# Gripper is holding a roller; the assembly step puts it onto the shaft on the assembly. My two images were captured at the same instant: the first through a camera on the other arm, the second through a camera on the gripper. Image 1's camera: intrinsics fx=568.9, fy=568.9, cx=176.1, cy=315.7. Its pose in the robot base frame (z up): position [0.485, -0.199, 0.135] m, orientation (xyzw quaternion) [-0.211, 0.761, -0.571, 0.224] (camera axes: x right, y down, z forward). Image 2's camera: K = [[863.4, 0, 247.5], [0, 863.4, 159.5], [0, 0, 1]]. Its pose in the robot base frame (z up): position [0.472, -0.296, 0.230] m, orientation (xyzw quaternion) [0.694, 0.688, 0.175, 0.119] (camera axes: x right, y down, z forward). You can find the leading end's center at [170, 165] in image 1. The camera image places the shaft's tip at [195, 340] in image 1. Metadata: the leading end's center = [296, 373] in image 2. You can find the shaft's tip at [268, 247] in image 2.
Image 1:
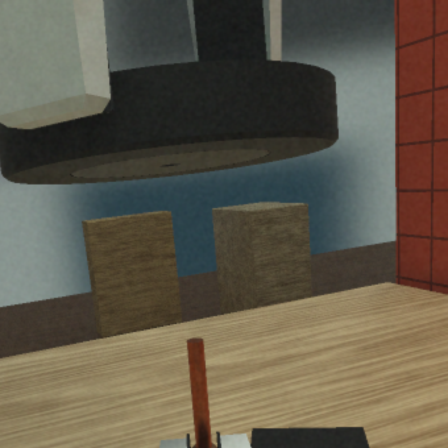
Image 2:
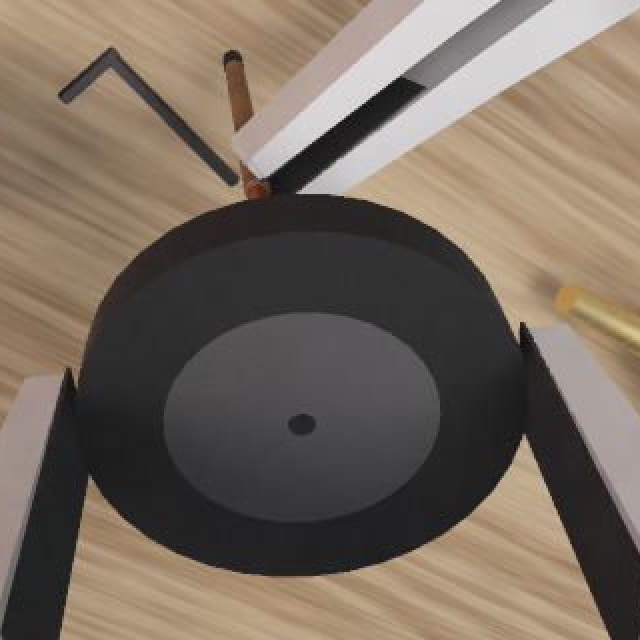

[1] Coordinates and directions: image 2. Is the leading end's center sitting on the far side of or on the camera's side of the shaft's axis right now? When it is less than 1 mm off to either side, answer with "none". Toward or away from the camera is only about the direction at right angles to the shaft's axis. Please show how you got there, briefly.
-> Image 2: leading end at [296, 373], shaft at [268, 247]
Image 1: leading end at [170, 165], shaft at [195, 340]
Let g be the gap along the axis, d the offset away from image 2's camera, and s the offset to the right in image 2
s ≈ 0.5 mm
In image 2 it looks 17.2 mm out along the axis: 0.5 g + 0.87 d = 17.2
In image 1 it looks 30.5 mm out along the axis: 0.96 g + 0.12 d - 0.26 s = 30.5
Solving: g = 31.7 mm, d = 1.5 mm
=> far side
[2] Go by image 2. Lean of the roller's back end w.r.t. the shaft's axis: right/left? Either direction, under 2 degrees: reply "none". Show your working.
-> Leading end at [296, 373]
10 mm back along its center line: [302, 428]
If it were straight, that would be at [306, 424]
The difference has a component of 4.9 px left
At about 8.09 px/mm, that's 4.9 / 8.09 = 0.6 mm
Its back end leans asin(0.6 / 10) = 3° that way, so its leading end points right
=> left
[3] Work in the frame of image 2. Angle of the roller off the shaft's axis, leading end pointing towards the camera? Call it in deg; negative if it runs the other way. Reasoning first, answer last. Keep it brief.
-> If it were straight, the roller would be seen about 38° from end-on
It's seen about 41° from end-on
Its back end leans 41 - 38 = 3° away from the camera, so its leading end points towards the camera
=> 3
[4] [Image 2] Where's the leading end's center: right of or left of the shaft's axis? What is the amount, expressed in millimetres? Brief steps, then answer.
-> Leading end at [296, 373], shaft at [268, 247]
Gap along the axis ≈ 31.8 mm
Pushed straight on, it lands at [273, 255]
Its miss has a component of 3.1 px right
Scale that way ≈ 5.97 px/mm
Offset = 3.1 / 5.97 = 0.5 mm
=> right, 0.5 mm
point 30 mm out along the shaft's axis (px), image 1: [181, 175]
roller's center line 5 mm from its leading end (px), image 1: [167, 135]
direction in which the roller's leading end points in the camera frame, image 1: [0.11, 0.98, 0.17]
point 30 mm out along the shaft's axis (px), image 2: [289, 356]
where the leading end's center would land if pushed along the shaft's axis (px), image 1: [186, 340]
